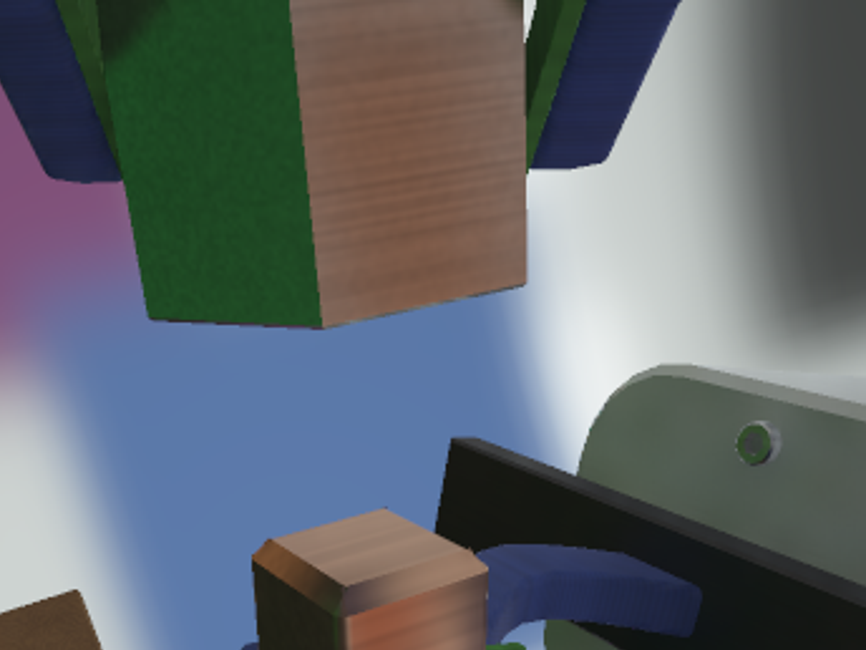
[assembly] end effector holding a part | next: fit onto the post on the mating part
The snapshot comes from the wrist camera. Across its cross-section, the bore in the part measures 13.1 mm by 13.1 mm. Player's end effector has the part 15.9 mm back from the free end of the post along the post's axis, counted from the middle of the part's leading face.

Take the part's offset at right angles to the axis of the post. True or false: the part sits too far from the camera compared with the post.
True
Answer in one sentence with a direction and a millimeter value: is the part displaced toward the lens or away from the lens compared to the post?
It is displaced 12.1 mm away from the lens.
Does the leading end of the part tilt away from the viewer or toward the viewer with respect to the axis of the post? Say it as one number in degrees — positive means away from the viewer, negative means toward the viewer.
1
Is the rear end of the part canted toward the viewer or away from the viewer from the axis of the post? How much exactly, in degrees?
toward, 1 degree
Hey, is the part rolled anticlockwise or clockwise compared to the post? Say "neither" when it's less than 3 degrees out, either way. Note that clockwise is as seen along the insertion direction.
clockwise
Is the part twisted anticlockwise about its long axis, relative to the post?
no
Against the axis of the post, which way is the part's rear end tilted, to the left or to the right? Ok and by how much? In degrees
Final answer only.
left, 3 degrees
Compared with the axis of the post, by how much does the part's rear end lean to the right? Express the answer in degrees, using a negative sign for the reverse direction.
-3
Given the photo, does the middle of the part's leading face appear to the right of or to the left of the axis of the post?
left
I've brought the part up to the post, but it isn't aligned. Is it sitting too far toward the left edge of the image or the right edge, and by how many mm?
The left edge, 1.2 mm
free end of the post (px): (366, 544)
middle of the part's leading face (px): (341, 283)
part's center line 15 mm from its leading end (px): (320, 56)
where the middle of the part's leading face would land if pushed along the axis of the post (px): (348, 485)
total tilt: 4 degrees
